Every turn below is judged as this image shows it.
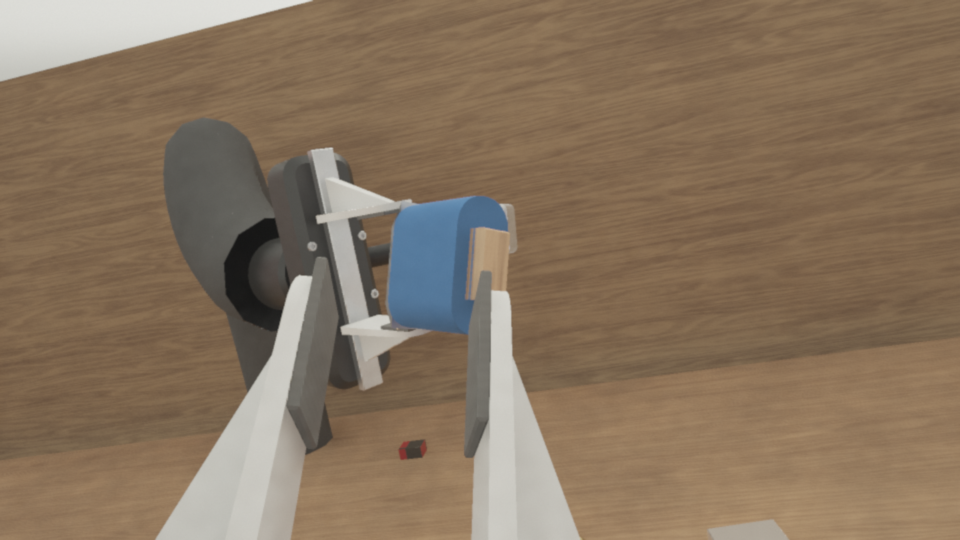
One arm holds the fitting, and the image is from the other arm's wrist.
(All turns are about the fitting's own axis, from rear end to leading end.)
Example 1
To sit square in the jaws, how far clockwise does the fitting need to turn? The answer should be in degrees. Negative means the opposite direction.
-19
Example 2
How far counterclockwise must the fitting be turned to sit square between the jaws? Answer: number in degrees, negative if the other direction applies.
19
